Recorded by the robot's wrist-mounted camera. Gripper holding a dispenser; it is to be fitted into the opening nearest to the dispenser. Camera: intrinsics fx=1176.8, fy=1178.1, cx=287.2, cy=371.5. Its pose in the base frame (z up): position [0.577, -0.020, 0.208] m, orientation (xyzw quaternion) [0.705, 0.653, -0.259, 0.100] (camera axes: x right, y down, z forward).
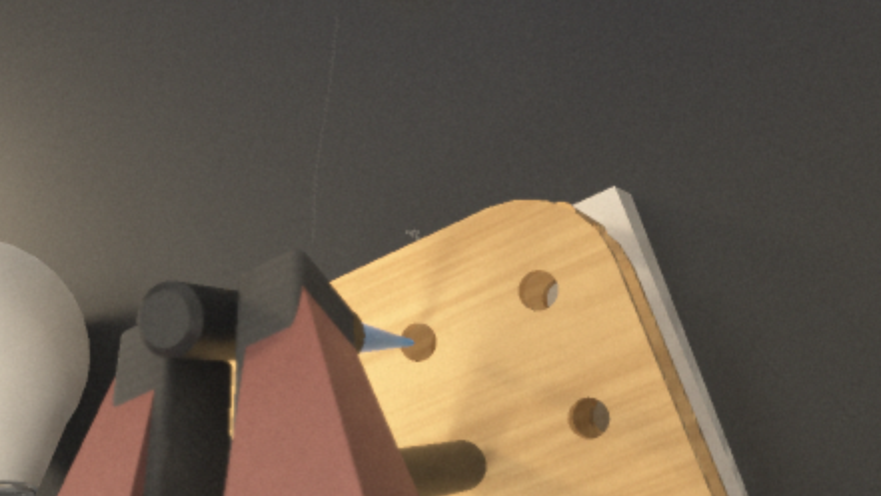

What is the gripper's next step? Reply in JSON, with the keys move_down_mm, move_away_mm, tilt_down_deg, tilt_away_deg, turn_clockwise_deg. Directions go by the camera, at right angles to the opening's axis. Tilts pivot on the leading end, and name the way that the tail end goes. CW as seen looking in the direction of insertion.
{"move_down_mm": -0.2, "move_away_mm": 0.1, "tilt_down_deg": 0, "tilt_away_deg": 0, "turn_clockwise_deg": 0}

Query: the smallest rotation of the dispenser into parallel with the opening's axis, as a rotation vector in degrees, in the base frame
[0, 0, 0]

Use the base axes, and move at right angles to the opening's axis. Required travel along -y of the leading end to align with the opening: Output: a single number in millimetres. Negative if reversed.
0.0

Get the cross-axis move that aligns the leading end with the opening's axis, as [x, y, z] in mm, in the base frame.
[-0.2, 0.0, 0.0]

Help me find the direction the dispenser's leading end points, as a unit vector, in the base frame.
[-0.19, -0.05, -0.98]
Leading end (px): x=410, y=342
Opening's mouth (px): x=418, y=342
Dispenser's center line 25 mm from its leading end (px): x=347, y=336
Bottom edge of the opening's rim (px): x=416, y=361
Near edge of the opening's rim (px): x=436, y=344
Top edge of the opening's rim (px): x=420, y=322
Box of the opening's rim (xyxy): [399, 322, 436, 361]
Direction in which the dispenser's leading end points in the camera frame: [0.44, 0.01, 0.90]
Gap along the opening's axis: 3.5 mm
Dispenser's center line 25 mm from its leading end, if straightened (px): x=347, y=336
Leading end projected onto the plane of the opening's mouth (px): x=418, y=343
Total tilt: 0 degrees
